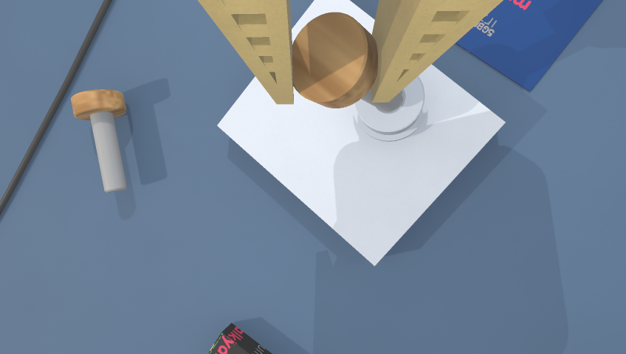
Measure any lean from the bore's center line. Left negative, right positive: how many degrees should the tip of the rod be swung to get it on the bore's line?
-19°
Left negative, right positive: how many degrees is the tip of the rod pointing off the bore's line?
19°
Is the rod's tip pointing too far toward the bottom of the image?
Yes
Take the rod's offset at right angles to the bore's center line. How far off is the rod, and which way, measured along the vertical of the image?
0.8 mm toward the bottom
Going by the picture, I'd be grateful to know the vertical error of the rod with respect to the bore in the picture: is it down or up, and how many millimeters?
Down, 0.8 mm
